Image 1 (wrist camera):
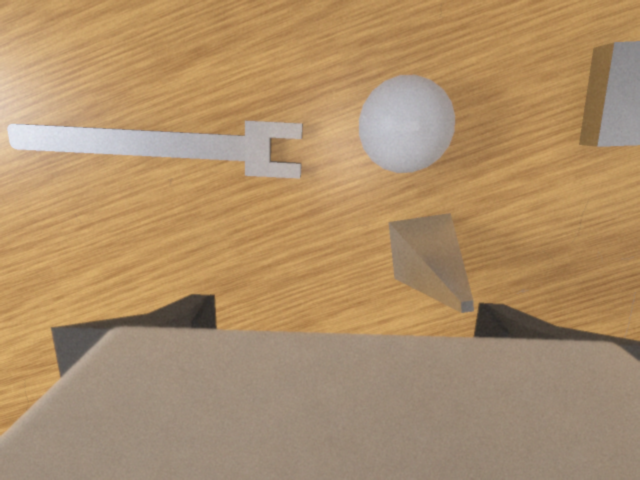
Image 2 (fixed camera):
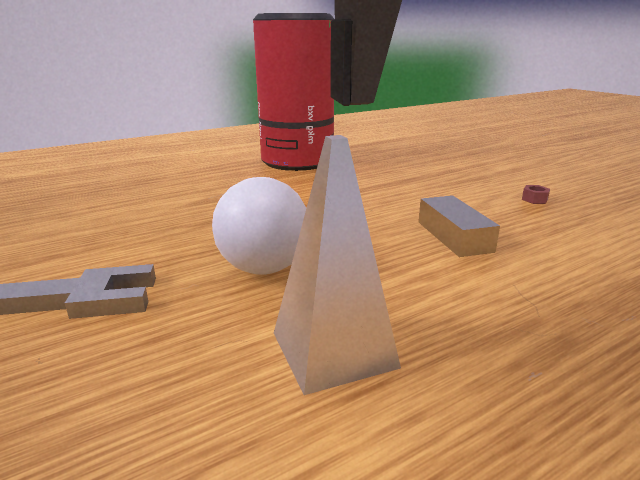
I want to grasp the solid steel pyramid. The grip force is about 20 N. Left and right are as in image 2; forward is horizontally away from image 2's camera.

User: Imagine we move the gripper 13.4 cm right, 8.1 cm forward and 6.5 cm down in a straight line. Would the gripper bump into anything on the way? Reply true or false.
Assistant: false
